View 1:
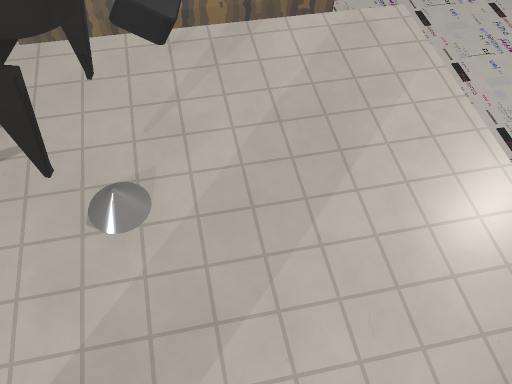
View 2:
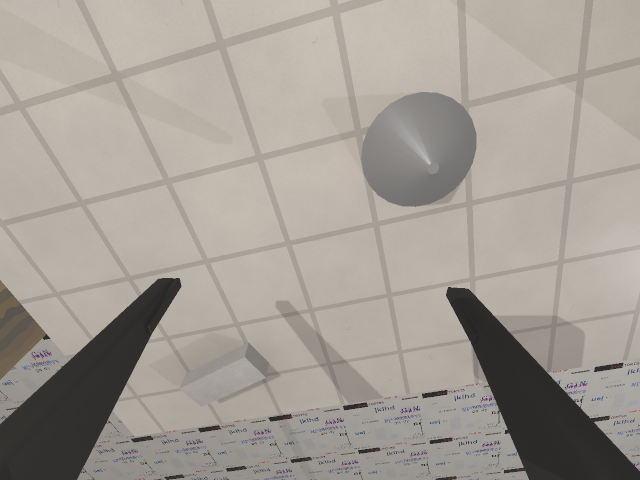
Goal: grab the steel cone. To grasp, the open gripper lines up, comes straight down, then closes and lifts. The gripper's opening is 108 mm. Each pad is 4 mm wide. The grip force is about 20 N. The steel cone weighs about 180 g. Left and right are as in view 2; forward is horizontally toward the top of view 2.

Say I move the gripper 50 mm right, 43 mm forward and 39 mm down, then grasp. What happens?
It slips out of the fingers as they lift.

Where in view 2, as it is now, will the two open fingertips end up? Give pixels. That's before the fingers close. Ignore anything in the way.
[306, 152] and [547, 162]
